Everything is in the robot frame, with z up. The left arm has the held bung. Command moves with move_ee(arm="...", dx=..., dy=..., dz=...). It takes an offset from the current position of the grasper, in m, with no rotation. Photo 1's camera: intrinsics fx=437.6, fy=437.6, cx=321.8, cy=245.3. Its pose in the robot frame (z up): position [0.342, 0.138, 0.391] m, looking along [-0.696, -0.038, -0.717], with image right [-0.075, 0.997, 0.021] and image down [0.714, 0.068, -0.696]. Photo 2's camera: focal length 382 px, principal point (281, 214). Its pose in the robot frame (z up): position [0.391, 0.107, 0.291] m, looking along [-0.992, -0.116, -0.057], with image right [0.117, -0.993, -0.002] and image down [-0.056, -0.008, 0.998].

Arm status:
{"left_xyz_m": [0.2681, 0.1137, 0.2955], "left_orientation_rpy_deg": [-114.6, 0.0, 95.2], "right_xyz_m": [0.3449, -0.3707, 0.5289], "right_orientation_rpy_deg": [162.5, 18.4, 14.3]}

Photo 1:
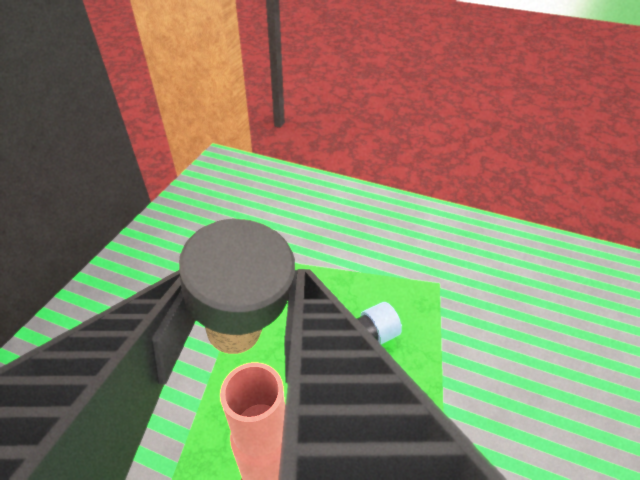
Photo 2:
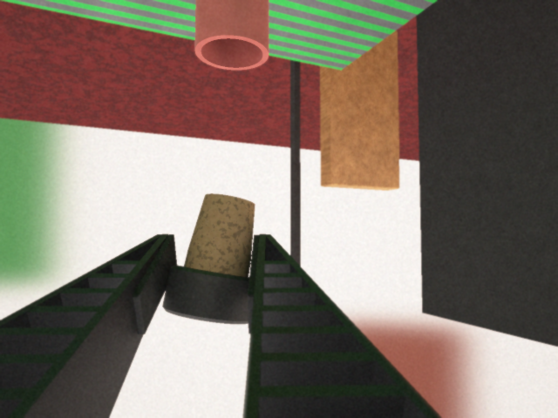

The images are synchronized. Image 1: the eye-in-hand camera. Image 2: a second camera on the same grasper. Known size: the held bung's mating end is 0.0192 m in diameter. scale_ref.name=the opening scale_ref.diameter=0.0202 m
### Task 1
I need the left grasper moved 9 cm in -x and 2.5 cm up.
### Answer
move_ee(arm="left", dx=-0.0900, dy=0.0000, dz=0.0250)
